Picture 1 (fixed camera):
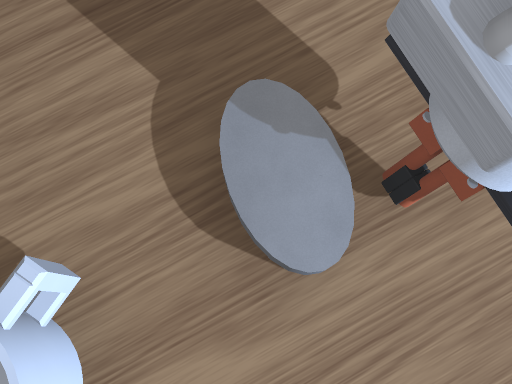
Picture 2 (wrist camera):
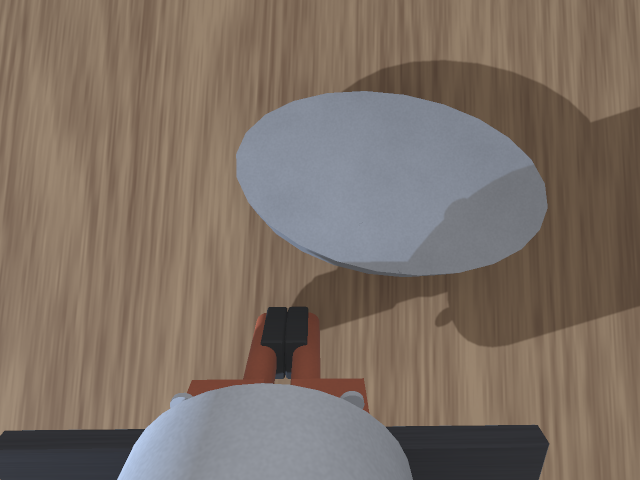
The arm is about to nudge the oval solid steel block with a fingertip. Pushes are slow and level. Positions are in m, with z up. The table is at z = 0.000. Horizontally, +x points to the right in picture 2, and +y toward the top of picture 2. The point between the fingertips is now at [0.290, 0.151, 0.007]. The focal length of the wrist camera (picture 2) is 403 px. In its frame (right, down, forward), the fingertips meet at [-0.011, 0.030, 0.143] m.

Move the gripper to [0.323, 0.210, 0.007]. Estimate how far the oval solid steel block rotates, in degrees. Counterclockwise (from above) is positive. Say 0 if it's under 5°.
-15
